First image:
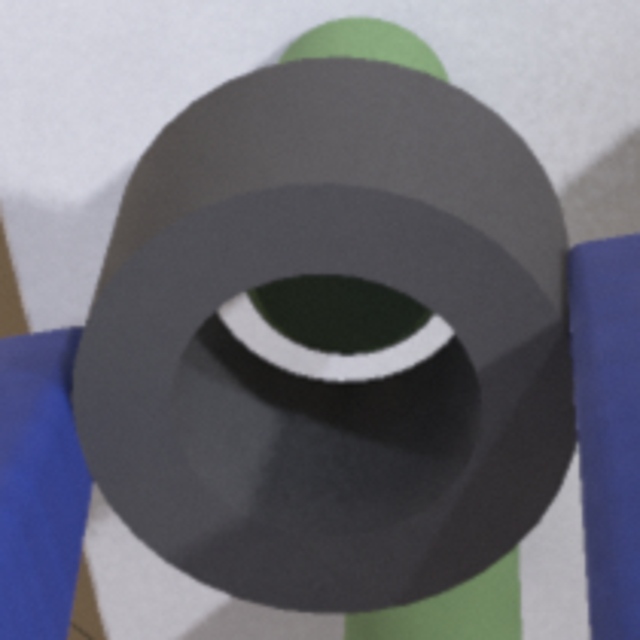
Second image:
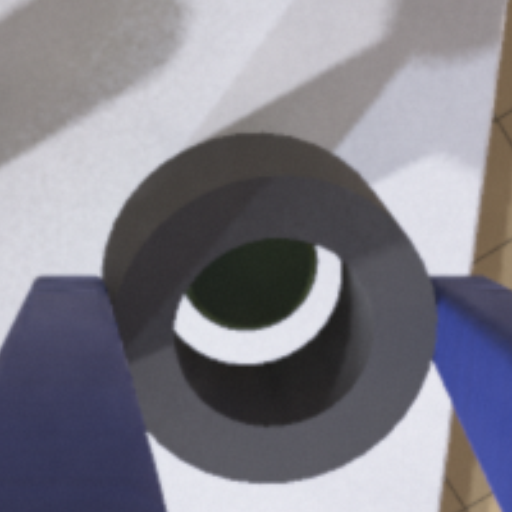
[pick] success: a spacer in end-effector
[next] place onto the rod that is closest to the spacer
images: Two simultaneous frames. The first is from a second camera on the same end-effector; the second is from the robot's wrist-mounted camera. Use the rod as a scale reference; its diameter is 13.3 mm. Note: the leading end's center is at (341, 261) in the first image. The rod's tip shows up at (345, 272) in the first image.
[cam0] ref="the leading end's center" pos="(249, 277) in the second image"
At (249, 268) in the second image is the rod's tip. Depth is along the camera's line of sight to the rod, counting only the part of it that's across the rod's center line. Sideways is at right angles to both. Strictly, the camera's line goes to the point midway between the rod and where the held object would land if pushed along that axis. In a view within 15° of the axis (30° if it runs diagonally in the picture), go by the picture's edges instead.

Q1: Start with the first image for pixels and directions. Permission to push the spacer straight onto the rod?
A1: Yes. It's lined up and straight, so guide it straight on.
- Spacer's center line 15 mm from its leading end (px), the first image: (328, 393)
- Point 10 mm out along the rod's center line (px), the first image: (337, 357)
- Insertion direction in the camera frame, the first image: [0.00, -0.43, 0.91]
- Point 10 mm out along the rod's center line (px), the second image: (263, 300)
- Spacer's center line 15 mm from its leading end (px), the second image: (271, 328)
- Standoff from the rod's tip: 0 mm
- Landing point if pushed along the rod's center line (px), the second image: (249, 276)
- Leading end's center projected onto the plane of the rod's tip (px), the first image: (342, 260)
